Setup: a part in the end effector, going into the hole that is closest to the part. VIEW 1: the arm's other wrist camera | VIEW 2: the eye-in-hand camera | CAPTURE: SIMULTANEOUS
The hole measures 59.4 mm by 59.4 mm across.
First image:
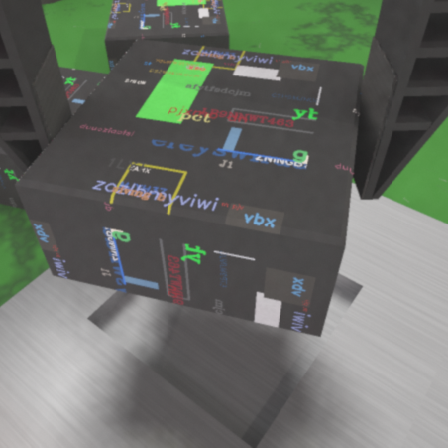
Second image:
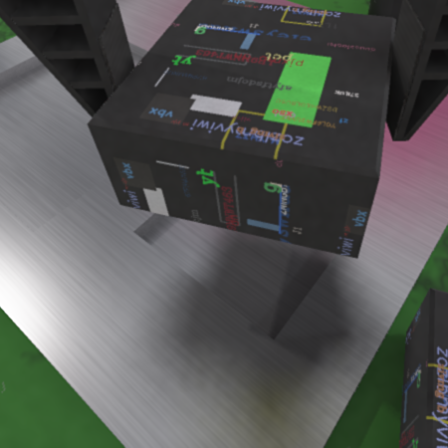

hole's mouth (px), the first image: [228, 301]
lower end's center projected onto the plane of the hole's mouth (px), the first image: [216, 294]
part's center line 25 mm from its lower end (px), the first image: [213, 128]
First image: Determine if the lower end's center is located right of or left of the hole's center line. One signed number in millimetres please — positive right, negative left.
-4
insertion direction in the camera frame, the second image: [0.02, 0.71, 0.71]
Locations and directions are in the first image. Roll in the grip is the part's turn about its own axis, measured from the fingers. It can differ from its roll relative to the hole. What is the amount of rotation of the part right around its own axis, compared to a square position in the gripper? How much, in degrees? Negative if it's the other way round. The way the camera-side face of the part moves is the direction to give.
-16
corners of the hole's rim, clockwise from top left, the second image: [133, 231], [243, 135], [373, 203], [273, 340]
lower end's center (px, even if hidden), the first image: [215, 210]
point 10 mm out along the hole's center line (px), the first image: [228, 282]
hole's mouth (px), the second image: [255, 217]
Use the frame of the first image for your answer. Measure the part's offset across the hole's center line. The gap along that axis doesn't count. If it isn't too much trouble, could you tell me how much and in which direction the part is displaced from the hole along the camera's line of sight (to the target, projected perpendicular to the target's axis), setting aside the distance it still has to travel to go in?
3 mm away from the camera
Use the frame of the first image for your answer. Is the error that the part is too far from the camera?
Yes
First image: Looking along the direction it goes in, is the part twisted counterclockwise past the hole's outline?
Yes.
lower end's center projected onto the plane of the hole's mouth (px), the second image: [265, 223]
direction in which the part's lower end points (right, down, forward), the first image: [0.02, 0.71, 0.71]
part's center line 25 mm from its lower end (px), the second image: [263, 74]
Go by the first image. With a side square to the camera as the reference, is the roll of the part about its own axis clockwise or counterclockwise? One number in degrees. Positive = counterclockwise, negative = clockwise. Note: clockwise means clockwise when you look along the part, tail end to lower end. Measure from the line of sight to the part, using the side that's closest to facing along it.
-16
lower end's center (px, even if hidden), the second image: [264, 148]
